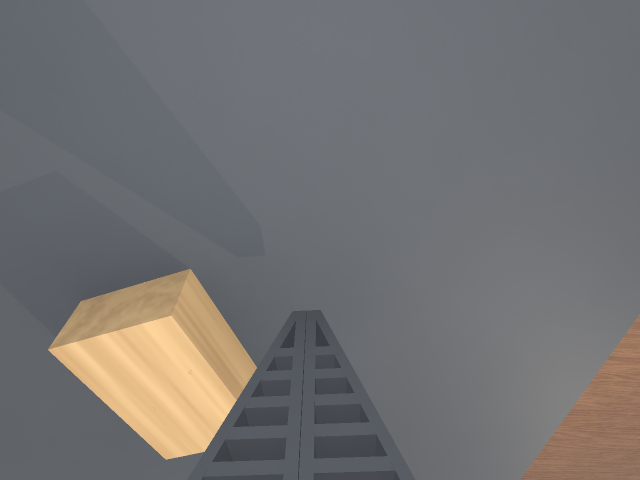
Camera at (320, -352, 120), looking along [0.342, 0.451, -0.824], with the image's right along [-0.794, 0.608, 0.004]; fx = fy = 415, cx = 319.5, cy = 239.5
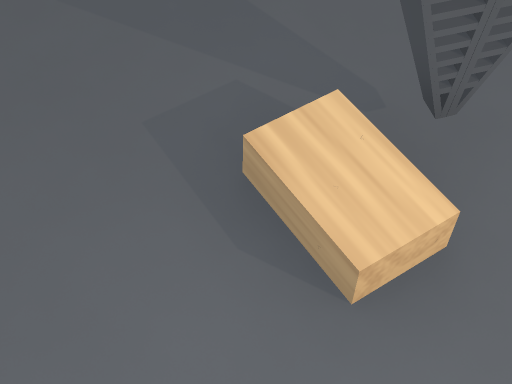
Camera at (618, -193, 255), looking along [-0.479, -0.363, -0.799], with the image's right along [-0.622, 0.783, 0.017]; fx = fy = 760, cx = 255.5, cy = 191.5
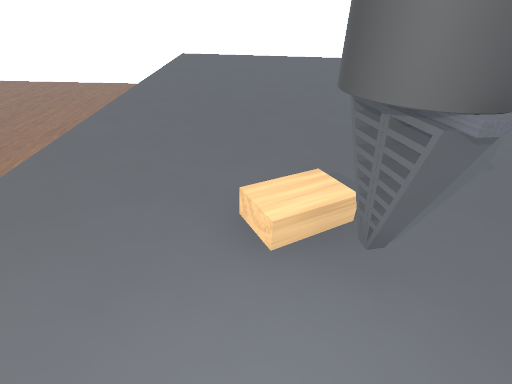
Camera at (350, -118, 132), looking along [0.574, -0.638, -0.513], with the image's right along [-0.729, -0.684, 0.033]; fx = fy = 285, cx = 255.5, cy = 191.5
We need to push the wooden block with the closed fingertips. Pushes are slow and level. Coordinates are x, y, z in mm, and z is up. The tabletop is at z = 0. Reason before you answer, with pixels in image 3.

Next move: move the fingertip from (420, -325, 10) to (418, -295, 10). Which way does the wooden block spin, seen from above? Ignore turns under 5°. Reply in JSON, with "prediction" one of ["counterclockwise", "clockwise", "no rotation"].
Center of mass: (297, 204)
Path: (361, 198) to (346, 213)
Looking along the push, its line passes 33 mm left of the center of mass.
Pushing on the left turns it clockwise.
Answer: {"prediction": "clockwise"}
